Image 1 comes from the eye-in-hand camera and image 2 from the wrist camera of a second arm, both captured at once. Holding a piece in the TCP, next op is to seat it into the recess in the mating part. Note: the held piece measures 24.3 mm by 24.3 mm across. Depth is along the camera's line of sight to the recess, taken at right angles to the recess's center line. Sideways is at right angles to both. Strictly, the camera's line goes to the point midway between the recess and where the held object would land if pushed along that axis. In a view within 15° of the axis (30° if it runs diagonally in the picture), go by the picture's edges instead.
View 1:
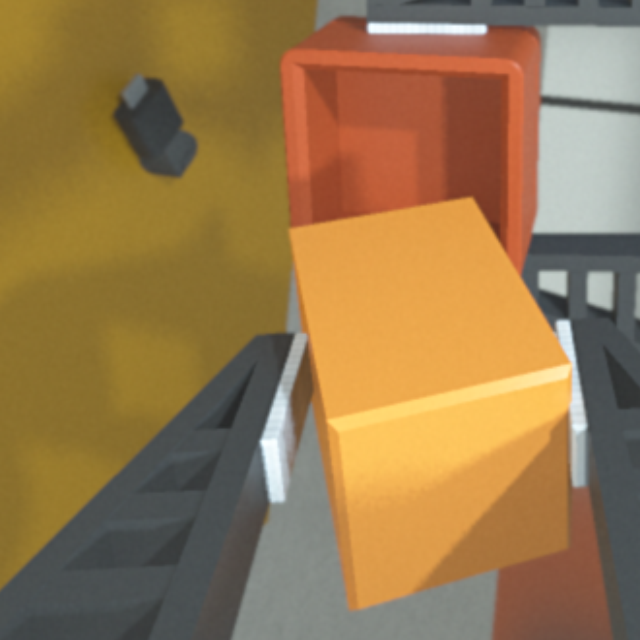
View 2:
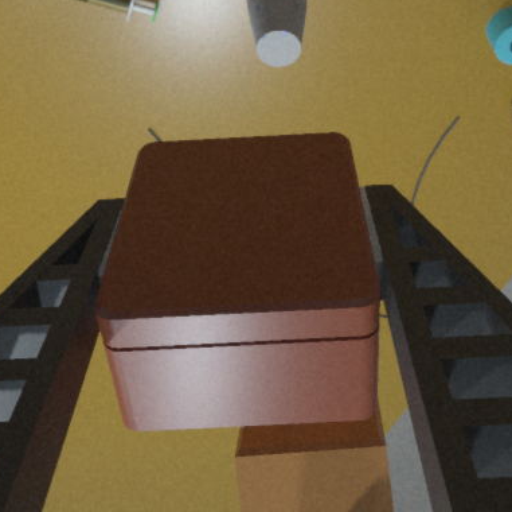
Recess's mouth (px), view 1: (401, 171)
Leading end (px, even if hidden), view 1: (388, 287)
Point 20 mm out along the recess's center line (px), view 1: (363, 229)
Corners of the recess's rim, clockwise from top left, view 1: (300, 71), (500, 81), (499, 268), (311, 253)
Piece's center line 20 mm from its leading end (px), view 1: (420, 379)
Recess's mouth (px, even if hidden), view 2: (251, 316)
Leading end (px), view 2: (309, 401)
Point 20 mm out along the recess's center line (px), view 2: (259, 392)
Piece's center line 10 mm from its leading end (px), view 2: (316, 457)
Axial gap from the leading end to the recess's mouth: 18.9 mm
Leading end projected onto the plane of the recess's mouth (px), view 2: (306, 328)
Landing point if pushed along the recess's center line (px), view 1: (420, 227)
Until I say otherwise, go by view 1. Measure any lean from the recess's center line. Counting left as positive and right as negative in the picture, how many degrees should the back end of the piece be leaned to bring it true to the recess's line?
24.5°
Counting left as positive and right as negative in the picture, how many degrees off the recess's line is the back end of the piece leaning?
-24.5°
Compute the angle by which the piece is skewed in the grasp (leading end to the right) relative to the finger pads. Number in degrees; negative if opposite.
-15.8
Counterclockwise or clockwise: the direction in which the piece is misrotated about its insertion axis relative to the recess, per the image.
counterclockwise
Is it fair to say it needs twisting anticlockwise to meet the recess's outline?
No
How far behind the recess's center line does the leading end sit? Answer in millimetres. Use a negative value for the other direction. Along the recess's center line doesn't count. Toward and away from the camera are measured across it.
6.6
